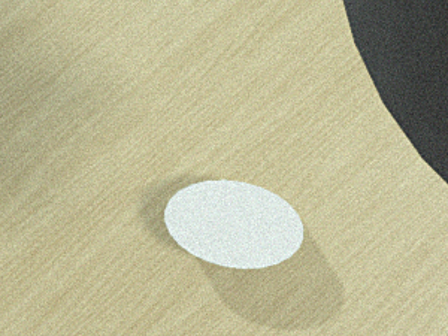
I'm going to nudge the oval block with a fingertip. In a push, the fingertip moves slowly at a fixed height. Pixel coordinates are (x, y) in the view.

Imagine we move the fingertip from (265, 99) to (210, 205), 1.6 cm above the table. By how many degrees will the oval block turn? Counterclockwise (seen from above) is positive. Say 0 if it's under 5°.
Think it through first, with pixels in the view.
In the view, it goes mostly down.
The center of mass is at (236, 223).
The push's line passes left of the center of mass.
Pushing down, left of the center of mass, turns it counterclockwise.
Answer: 30
